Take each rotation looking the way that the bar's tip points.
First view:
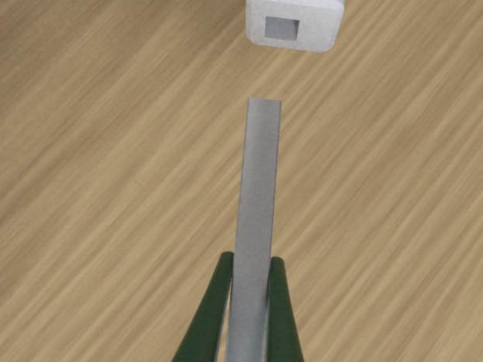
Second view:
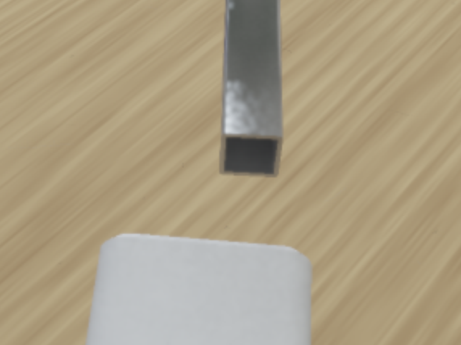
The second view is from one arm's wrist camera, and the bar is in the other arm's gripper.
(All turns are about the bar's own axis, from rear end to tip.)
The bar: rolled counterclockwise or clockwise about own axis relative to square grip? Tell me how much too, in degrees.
clockwise, 0.9°
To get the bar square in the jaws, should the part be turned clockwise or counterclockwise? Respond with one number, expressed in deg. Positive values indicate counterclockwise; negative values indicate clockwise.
0.9
